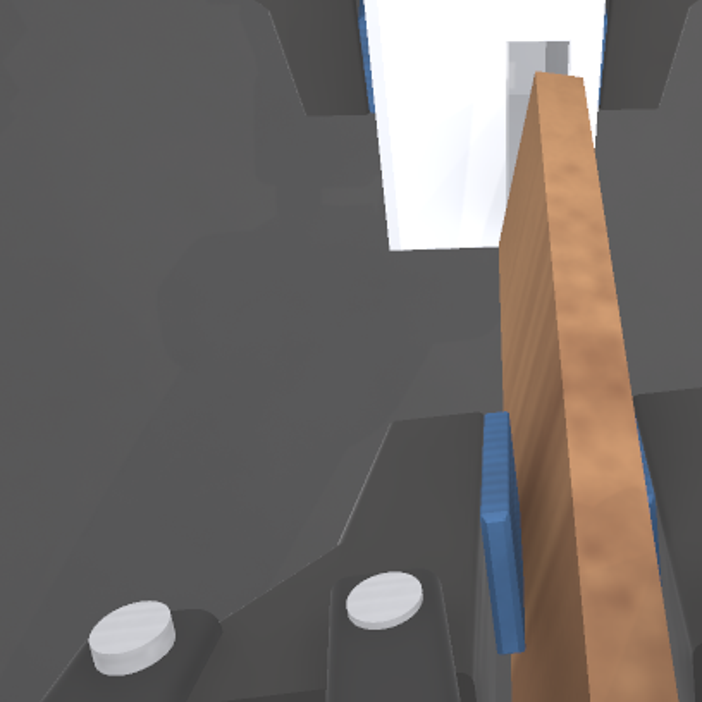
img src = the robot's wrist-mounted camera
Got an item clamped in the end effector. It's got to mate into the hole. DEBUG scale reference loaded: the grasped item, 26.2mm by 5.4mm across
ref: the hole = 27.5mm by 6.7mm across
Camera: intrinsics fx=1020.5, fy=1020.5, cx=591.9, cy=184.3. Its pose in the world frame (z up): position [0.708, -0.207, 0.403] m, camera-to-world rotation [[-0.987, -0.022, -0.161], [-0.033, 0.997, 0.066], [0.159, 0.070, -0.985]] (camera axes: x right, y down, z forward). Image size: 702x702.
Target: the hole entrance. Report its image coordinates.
(536, 141)
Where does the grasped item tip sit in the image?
(538, 164)
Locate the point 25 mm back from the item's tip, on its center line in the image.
(550, 318)
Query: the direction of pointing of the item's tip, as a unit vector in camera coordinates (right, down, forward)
[-0.09, -0.63, 0.77]
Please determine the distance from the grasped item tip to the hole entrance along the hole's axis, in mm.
1.6
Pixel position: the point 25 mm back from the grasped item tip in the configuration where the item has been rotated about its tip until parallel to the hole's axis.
(555, 322)
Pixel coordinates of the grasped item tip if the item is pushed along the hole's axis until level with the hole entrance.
(537, 156)
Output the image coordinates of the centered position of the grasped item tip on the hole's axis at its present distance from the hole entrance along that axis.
(537, 150)
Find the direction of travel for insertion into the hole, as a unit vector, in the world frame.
[0.00, -0.59, -0.80]
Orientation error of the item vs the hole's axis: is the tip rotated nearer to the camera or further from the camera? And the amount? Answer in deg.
1.5° further
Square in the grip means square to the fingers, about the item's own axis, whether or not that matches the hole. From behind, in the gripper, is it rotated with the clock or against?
with
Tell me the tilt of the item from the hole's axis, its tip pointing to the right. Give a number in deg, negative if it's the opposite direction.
0.9
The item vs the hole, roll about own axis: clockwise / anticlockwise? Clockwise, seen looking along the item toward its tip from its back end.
clockwise
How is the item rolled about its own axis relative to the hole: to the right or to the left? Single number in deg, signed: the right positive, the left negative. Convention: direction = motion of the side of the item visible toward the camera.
9.2
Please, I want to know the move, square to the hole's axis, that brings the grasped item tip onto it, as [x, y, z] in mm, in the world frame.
[0.3, -1.8, 1.3]
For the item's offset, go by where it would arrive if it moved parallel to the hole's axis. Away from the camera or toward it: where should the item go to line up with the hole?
Toward it
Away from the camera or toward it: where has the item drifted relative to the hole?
Away from it
